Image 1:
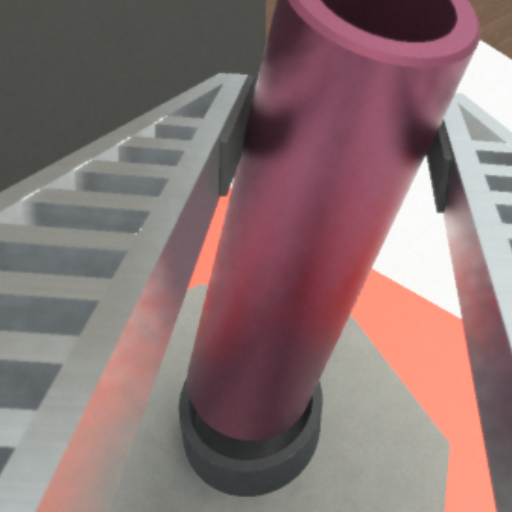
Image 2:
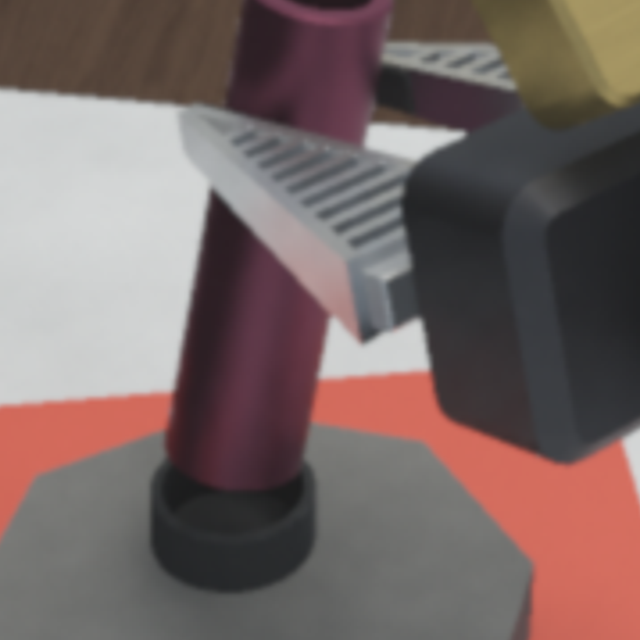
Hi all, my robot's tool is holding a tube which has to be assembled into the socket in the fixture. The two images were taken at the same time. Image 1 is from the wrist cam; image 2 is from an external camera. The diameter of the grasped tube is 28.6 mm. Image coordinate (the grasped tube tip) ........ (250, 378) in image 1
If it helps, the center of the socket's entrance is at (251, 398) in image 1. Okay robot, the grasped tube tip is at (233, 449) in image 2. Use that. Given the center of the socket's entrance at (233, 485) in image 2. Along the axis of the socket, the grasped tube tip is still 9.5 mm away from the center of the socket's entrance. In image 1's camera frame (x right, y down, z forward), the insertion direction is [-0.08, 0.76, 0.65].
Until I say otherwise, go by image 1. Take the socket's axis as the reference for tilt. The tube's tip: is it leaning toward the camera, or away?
away
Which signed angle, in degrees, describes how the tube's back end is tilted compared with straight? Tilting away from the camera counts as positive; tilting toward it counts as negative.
-2°
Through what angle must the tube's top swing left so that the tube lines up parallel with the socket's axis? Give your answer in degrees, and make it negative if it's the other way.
11
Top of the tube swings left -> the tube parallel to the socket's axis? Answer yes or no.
yes
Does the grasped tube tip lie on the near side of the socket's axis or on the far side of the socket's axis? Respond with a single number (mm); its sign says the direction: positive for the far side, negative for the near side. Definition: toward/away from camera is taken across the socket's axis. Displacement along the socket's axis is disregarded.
-0.2
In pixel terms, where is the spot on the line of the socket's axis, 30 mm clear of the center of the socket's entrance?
(249, 325)
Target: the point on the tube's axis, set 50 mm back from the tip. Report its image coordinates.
(298, 242)
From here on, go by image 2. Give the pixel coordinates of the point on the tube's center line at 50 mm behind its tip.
(274, 235)
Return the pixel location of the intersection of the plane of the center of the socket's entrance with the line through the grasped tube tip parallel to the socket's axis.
(233, 486)
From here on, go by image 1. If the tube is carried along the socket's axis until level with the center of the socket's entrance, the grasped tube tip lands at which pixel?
(251, 399)
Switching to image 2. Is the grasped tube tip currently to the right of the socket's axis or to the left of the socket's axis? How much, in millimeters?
right, 0.1 mm
